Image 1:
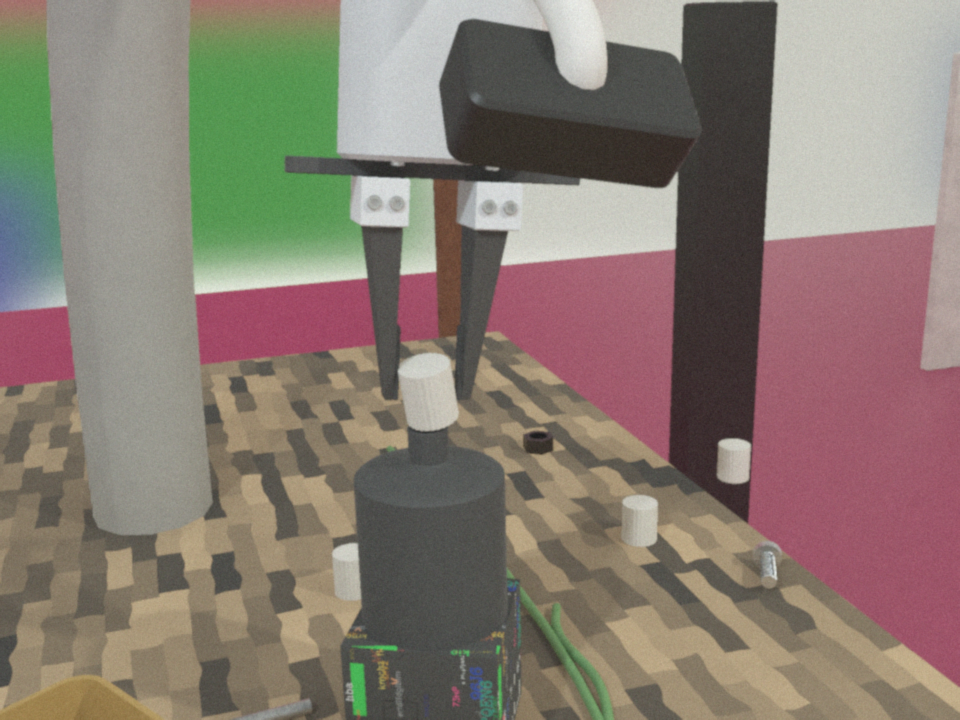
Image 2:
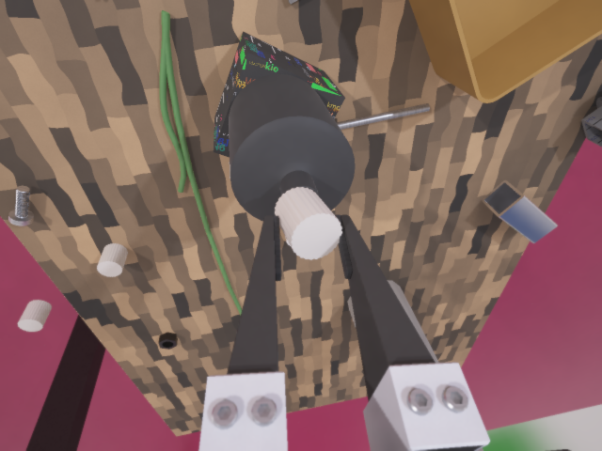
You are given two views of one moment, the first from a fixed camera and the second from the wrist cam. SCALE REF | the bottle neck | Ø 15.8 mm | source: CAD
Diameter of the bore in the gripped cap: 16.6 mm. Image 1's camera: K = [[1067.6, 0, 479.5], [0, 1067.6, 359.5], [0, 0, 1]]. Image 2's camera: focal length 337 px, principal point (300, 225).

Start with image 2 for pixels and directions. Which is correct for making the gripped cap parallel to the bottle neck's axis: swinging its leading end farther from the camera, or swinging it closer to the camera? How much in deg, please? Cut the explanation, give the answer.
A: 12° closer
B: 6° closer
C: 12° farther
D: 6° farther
B
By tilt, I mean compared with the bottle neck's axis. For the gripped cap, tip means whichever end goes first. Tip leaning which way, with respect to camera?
Away from the camera.
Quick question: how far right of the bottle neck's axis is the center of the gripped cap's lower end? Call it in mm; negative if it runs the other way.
-2.6
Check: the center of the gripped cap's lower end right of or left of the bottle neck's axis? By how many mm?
Left, 2.6 mm
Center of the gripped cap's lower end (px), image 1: (432, 417)
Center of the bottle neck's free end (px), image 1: (427, 426)
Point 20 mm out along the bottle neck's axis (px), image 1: (425, 377)
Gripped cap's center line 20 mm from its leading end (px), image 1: (424, 372)
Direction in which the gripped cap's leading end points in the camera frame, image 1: [0.13, 0.88, 0.45]
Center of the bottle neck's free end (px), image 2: (302, 202)
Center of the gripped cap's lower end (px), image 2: (297, 208)
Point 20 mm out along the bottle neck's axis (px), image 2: (311, 232)
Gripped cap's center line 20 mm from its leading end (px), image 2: (314, 233)
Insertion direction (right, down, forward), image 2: [-0.18, -0.63, 0.75]
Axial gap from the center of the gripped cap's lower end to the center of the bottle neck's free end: 3.3 mm
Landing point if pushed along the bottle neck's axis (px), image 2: (296, 204)
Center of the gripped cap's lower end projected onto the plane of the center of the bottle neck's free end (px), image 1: (433, 425)
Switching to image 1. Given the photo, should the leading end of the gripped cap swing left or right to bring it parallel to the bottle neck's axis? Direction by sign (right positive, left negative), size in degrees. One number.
-7
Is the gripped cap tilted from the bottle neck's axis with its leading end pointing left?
No
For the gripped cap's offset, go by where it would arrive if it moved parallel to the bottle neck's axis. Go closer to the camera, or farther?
Closer.
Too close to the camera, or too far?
Too far.
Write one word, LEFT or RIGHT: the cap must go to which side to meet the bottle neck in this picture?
LEFT
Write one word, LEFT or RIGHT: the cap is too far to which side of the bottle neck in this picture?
RIGHT
